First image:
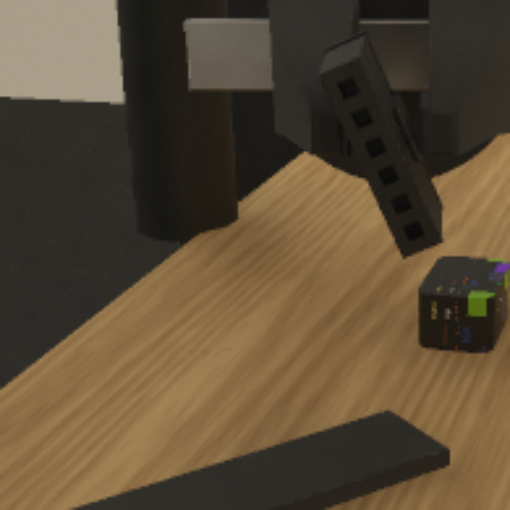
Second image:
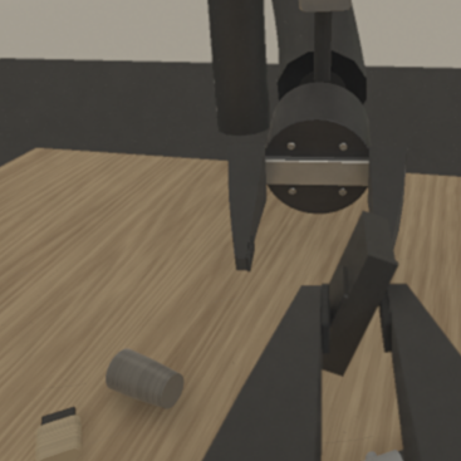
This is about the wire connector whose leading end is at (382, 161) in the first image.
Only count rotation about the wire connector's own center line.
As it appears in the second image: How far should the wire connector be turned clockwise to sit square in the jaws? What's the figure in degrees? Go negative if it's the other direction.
-23

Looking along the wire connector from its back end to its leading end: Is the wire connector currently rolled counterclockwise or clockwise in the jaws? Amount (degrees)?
23° clockwise

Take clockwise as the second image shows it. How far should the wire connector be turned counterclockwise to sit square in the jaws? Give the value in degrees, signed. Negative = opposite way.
+23
